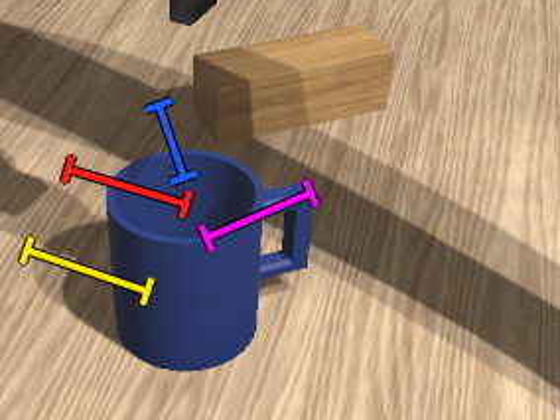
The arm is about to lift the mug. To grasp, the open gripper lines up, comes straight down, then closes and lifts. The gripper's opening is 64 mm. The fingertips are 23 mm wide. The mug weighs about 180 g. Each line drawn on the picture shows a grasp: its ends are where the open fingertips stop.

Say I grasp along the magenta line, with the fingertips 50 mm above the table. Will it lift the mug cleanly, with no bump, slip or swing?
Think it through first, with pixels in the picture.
Open fingertips: [206, 237] and [310, 192]
Way in: clear.
The fingers overlap it by 29 mm from their tips.
Width at the pads: 35 mm
Once gripped, the pads press on it about 15° from head-on.
Weight: about 180 g
Center of mass: [197, 266], 35 mm horizontally from the middle of where it's gripped
The pads can hold that.
Answer: Yes.
